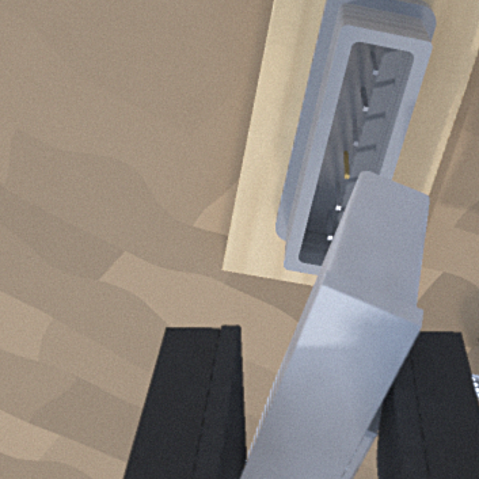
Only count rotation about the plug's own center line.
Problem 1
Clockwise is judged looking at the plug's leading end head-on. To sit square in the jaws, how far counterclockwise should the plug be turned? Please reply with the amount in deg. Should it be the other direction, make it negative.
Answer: -17
